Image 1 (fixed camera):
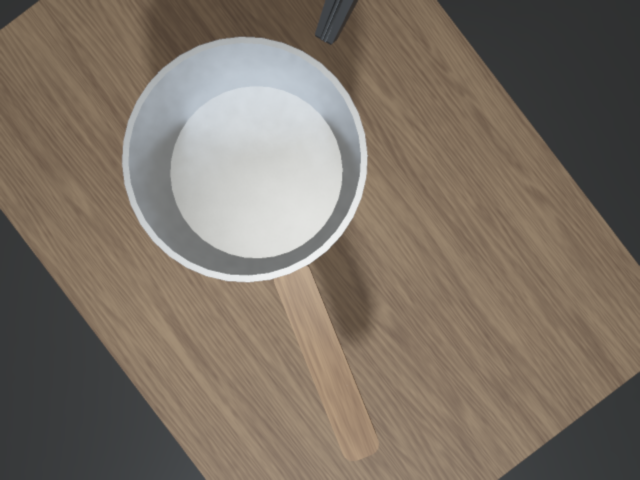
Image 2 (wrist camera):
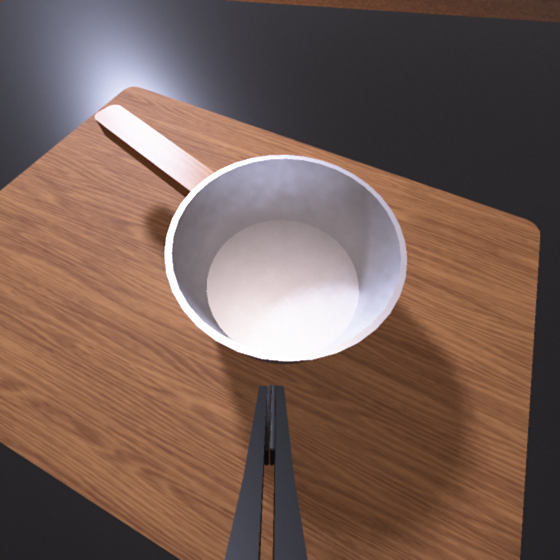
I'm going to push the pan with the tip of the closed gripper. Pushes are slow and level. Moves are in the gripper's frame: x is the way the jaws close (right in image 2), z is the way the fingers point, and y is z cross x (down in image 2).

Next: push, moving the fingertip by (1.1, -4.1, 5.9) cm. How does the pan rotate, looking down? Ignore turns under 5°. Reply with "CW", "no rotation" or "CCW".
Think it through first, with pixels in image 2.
The push goes from (271, 392) to (294, 260).
In image 2, it goes mostly up.
The center of mass is at (276, 263). Projected to the push's height, it's at (277, 236).
The push's line passes right of the center of mass.
Pushing up, right of the center of mass, turns it counterclockwise.
Answer: CCW
